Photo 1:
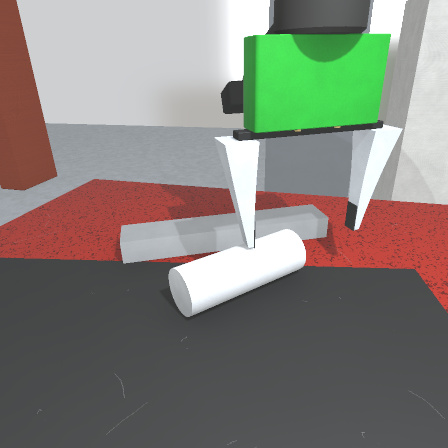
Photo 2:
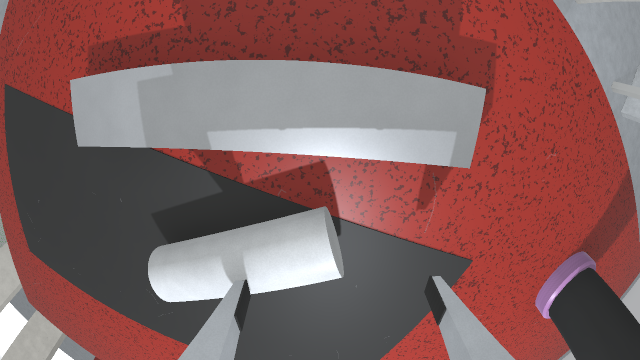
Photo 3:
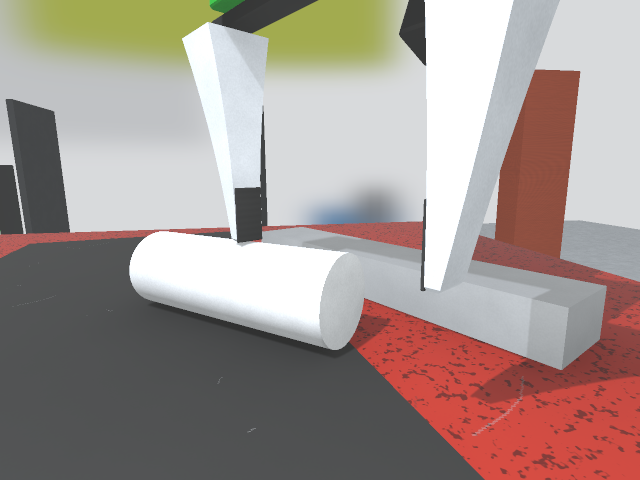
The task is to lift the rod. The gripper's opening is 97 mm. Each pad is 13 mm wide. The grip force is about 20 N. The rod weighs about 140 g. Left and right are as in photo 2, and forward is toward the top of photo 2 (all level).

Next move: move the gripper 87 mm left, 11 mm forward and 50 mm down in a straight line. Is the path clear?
No.
